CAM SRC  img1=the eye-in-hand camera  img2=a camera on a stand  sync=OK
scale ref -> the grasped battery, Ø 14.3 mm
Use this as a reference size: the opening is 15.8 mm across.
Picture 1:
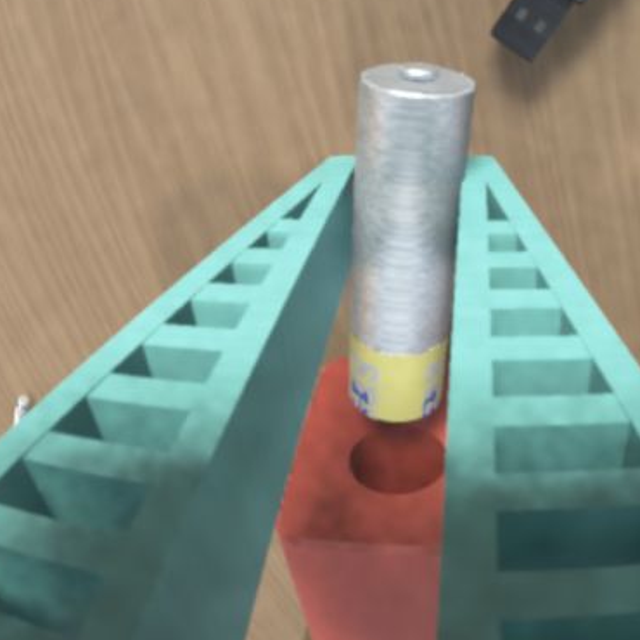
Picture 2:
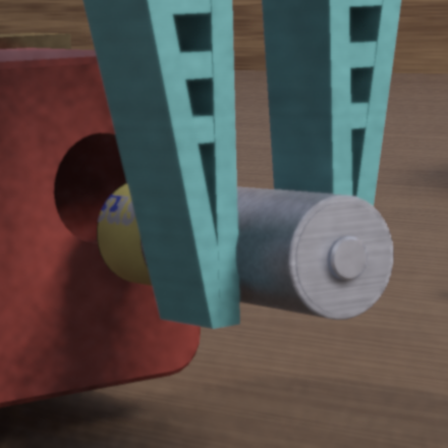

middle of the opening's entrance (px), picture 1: (398, 458)
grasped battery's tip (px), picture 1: (395, 392)
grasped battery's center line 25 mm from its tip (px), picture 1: (403, 255)
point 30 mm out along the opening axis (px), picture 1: (384, 297)
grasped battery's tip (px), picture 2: (142, 231)
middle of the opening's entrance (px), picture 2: (101, 188)
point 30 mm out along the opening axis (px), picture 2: (228, 206)
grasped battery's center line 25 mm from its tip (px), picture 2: (233, 243)
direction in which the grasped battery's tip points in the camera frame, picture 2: [-0.50, -0.05, 0.86]
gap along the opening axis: 9.4 mm
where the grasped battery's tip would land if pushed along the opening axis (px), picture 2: (104, 224)
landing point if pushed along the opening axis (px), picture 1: (398, 436)
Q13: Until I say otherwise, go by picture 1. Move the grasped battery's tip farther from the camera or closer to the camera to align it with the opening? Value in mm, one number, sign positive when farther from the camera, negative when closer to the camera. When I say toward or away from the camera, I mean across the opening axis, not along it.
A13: -5.3
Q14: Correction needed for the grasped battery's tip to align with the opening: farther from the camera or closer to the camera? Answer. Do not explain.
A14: closer
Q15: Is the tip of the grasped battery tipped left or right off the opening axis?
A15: left
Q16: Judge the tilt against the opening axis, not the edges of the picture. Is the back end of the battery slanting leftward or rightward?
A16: It slants rightward.
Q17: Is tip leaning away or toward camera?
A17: away
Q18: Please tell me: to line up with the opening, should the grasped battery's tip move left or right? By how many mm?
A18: 0.5 mm left
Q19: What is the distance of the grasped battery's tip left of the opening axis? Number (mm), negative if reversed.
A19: -0.5
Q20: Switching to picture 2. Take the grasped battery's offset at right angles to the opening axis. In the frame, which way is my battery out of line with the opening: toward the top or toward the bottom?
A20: bottom
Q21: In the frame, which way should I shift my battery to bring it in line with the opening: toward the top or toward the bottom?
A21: top
